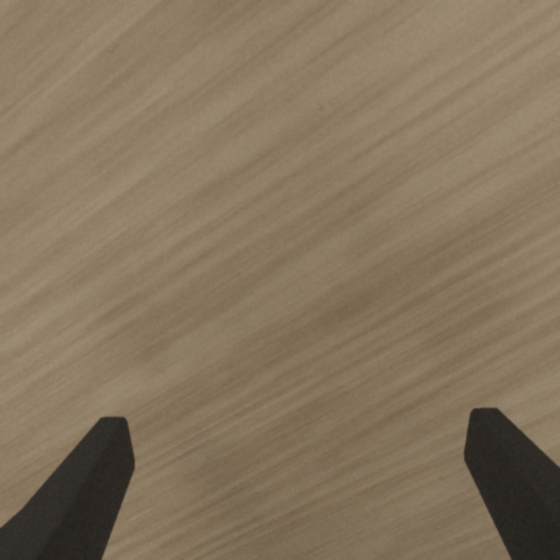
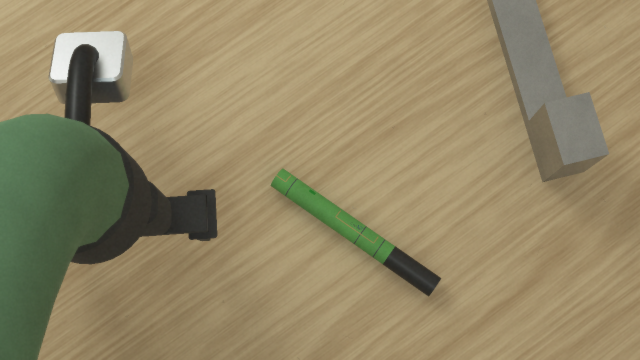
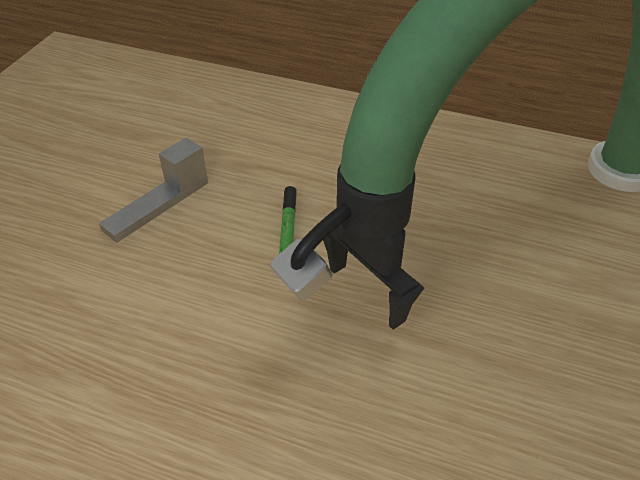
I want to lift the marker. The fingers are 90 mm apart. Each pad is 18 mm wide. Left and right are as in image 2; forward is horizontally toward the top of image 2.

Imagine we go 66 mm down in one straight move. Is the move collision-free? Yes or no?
No
